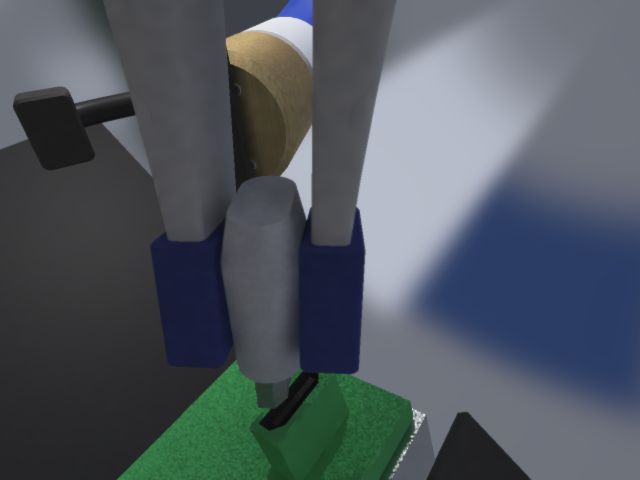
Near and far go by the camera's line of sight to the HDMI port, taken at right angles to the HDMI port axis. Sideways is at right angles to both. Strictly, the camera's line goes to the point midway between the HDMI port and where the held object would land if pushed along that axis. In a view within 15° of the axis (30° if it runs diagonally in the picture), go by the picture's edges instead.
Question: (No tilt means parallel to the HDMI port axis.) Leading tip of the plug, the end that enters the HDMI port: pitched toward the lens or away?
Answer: Away
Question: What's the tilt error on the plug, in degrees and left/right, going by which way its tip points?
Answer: 13° left
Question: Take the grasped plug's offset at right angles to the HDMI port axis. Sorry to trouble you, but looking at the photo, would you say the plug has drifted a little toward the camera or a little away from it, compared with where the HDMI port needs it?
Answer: toward
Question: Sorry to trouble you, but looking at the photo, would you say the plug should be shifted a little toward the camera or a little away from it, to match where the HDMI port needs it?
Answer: away
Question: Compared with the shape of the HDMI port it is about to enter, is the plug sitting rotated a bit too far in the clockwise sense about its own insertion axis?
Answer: No
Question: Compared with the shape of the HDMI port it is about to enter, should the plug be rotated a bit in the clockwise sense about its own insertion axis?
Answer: Yes
